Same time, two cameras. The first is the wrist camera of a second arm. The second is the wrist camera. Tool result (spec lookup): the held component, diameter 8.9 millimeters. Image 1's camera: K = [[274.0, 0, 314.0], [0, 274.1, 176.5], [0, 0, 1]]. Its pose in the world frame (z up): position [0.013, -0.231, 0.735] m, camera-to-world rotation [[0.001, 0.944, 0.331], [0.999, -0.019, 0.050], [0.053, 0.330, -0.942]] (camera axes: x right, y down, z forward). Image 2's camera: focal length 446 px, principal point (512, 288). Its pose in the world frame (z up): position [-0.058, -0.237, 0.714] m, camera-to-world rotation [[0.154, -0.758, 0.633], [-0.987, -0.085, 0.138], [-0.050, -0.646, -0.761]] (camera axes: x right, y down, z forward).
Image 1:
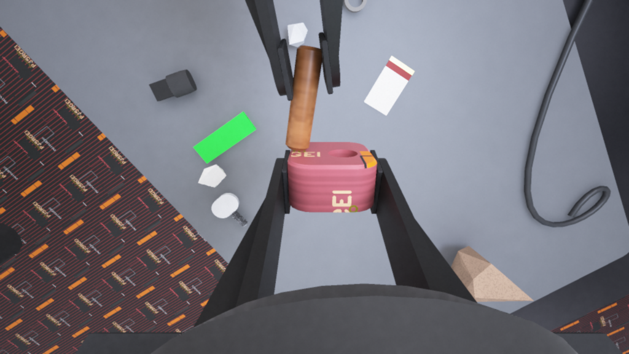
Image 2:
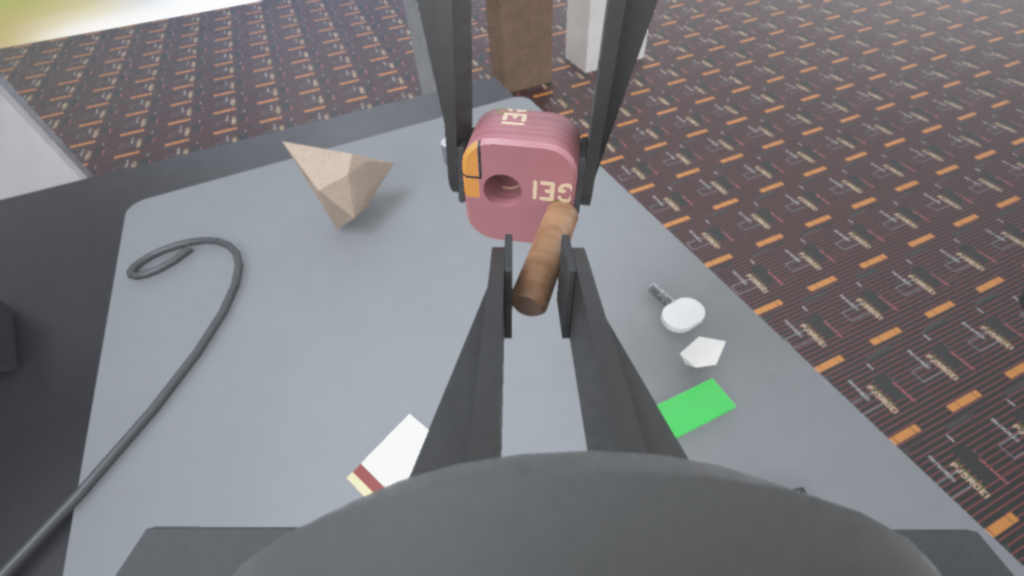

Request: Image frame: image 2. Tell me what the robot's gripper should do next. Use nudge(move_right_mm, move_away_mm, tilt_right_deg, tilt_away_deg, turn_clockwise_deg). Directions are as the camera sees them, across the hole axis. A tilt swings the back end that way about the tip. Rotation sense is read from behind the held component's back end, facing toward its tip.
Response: nudge(-17.2, -2.7, 9, -1, 0)
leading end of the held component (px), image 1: (296, 148)
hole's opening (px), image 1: (342, 153)
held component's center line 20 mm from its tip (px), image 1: (304, 93)
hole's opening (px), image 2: (502, 191)
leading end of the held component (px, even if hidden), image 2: (563, 212)
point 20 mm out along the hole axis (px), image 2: (488, 241)
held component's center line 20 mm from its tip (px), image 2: (543, 262)
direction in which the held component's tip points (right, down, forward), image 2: [0.31, -0.71, 0.63]
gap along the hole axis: 1 mm
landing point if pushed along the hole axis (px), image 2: (563, 211)
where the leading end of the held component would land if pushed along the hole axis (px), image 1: (296, 149)
